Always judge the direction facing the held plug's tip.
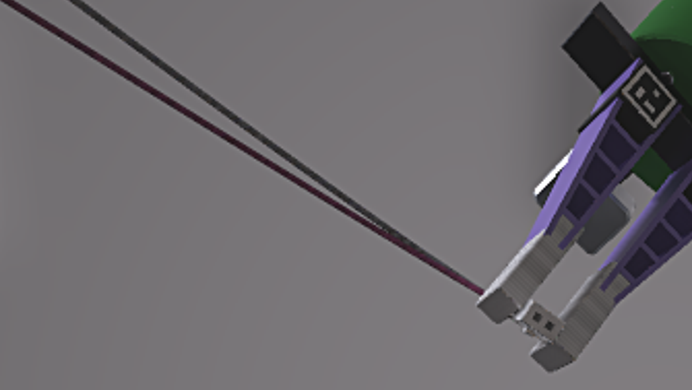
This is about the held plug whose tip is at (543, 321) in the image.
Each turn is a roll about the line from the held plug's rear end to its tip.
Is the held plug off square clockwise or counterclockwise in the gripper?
Counterclockwise
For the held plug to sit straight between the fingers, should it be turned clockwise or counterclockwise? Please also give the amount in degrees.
9° clockwise
